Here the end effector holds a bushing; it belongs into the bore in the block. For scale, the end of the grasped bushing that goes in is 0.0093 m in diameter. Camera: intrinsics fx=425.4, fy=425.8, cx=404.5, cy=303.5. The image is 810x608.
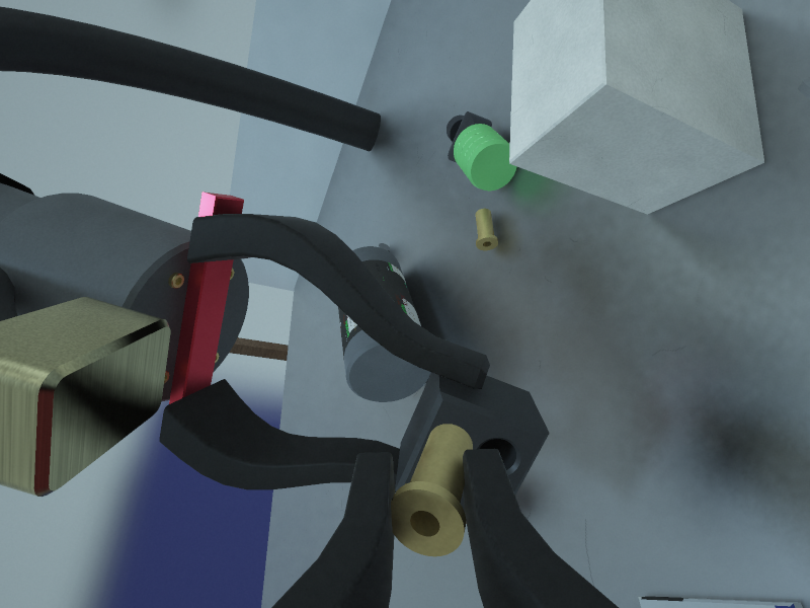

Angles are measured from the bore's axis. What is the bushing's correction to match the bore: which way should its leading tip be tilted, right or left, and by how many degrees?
Left, 13 degrees
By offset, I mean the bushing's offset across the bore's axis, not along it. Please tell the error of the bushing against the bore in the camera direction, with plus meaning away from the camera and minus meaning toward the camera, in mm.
-19 mm
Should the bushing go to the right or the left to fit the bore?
It should go to the right.
